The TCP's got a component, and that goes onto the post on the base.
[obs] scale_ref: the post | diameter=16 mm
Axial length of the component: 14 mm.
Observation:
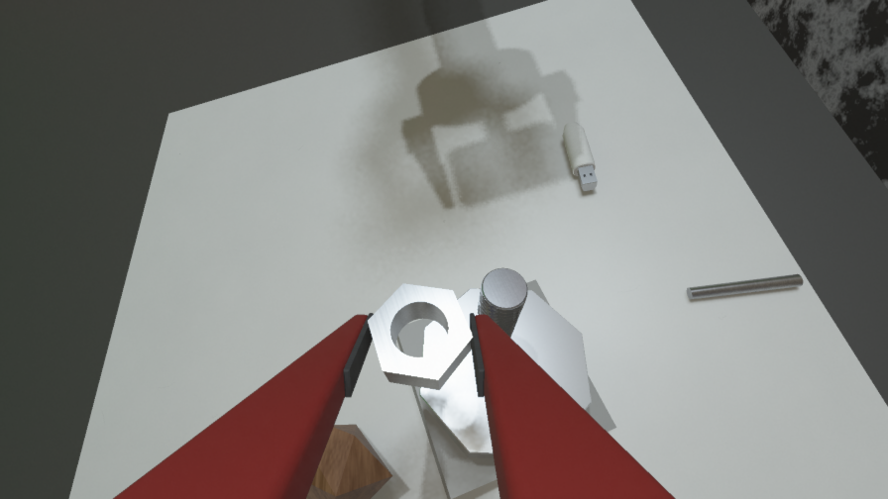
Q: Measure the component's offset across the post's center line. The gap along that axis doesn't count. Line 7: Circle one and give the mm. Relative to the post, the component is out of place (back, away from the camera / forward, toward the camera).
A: Forward, toward the camera, 22 mm
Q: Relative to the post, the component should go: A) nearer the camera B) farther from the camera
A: B
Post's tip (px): [504, 287]
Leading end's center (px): [422, 343]
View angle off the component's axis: 17.9°
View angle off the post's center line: 27.3°
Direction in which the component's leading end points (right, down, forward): [0.02, 0.51, 0.86]
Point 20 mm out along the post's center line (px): [513, 257]
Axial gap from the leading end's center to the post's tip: 1 mm
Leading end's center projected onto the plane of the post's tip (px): [422, 344]
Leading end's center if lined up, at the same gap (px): [505, 285]
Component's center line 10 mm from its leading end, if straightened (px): [420, 332]
